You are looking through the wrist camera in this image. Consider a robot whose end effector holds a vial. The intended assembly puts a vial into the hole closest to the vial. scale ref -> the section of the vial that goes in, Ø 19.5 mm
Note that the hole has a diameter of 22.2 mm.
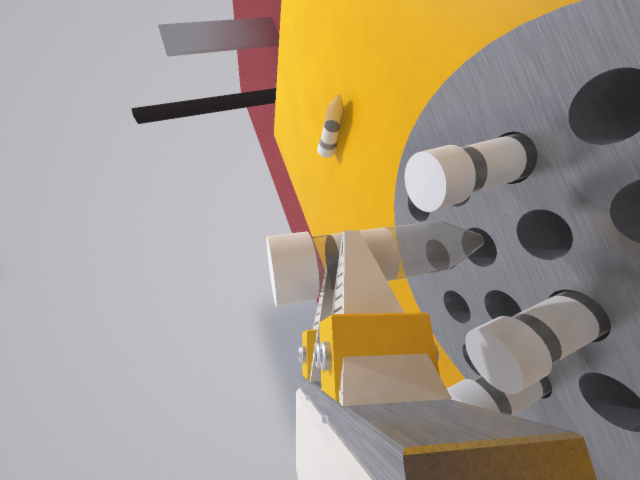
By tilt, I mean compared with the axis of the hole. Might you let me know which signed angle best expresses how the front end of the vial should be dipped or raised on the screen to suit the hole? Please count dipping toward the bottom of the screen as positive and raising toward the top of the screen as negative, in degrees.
-10°
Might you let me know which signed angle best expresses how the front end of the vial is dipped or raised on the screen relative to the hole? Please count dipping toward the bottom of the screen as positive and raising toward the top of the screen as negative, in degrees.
+10°
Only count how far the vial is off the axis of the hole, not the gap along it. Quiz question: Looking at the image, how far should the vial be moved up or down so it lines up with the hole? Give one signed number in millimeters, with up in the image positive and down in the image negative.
-7.0 mm
